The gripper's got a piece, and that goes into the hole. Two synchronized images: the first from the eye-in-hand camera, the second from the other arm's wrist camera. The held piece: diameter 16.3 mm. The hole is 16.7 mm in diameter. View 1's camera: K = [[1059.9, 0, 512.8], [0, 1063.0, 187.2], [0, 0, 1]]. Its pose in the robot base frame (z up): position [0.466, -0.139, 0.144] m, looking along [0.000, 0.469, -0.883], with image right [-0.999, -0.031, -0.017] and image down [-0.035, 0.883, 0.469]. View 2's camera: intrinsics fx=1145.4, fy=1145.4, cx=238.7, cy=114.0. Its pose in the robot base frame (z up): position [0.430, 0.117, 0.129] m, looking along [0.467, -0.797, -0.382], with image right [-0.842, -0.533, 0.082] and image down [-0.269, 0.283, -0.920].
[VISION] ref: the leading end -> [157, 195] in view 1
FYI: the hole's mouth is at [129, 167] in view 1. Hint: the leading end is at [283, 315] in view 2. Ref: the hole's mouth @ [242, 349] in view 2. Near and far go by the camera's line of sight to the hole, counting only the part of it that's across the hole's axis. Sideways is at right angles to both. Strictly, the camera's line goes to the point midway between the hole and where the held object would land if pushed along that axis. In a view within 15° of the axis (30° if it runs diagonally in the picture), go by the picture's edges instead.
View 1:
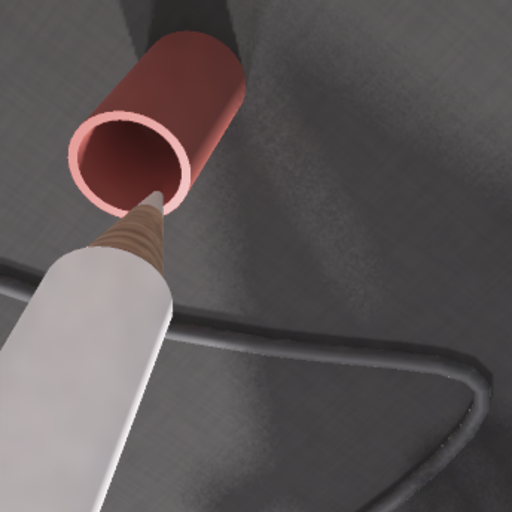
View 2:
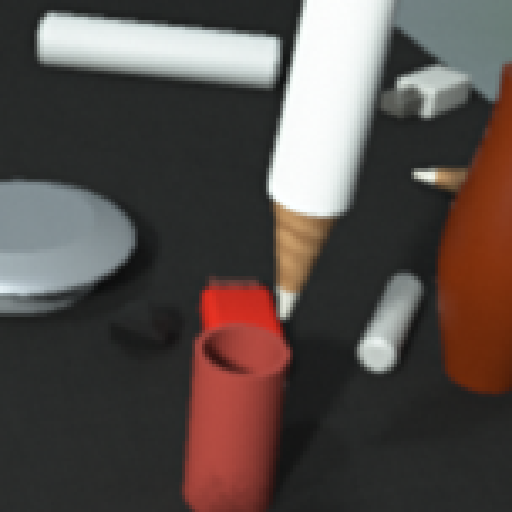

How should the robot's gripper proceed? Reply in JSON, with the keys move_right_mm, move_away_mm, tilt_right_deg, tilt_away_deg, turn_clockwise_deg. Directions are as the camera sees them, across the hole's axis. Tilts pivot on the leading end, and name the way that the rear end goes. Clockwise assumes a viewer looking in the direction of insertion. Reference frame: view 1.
{"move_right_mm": -5.9, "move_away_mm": 5.7, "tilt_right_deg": -4, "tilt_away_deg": 3, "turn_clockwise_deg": 0}
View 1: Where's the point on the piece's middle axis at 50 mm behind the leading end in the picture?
[55, 410]
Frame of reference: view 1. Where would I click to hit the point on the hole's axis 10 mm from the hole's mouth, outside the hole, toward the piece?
[107, 196]
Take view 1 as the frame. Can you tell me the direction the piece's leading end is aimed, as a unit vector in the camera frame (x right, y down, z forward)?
[-0.07, -0.46, 0.88]
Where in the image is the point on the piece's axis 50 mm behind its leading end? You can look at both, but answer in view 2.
[332, 92]
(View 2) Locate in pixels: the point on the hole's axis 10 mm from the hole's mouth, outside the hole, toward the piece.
[246, 308]
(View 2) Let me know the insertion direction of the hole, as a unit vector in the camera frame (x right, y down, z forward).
[-0.08, 0.92, 0.38]
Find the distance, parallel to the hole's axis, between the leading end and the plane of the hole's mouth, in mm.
11.1 mm
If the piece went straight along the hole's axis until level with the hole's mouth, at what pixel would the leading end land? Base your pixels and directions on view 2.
[278, 361]
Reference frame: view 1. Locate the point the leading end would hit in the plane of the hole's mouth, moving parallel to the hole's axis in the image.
[179, 162]
